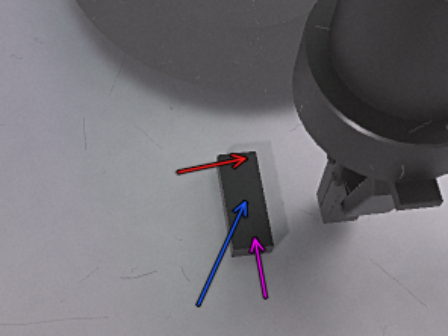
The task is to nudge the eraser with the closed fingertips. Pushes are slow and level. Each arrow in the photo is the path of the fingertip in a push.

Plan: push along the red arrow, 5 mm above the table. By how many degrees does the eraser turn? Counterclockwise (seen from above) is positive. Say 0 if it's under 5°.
-40

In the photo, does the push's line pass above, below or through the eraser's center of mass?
Above it

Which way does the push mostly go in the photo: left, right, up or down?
right

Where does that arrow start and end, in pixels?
From (178, 172) to (244, 158)
